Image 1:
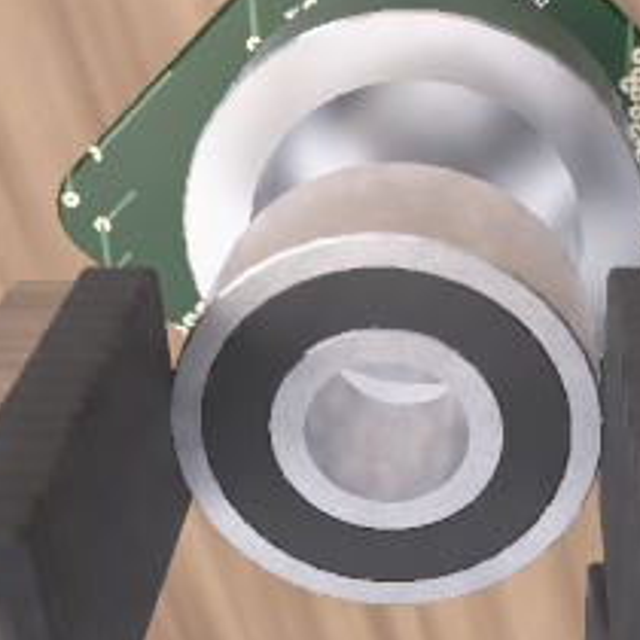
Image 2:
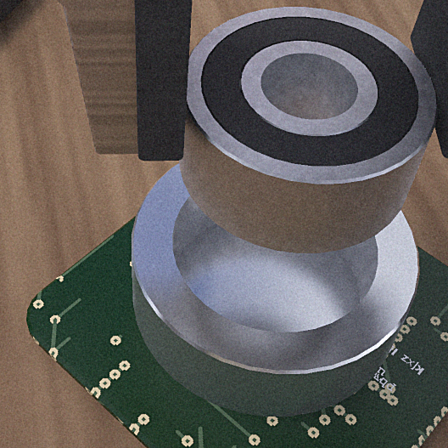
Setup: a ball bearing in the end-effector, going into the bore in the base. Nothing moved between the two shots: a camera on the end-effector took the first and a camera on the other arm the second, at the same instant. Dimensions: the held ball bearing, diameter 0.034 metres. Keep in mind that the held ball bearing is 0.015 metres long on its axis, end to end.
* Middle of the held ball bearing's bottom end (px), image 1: (402, 341)
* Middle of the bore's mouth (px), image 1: (417, 240)
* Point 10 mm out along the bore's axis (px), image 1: (409, 282)
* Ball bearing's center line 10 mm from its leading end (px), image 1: (392, 401)
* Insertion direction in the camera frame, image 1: [0.00, -0.40, 0.92]
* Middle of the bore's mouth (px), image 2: (274, 242)
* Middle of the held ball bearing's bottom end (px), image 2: (293, 159)
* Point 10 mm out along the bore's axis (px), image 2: (282, 204)
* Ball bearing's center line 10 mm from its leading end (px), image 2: (303, 110)
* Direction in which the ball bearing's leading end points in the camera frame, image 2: [-0.02, 0.62, 0.79]
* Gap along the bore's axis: 21.1 mm
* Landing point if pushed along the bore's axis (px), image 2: (275, 243)
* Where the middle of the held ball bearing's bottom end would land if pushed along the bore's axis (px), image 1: (418, 243)
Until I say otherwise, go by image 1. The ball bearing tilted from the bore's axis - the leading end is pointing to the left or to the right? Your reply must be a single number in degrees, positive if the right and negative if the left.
0
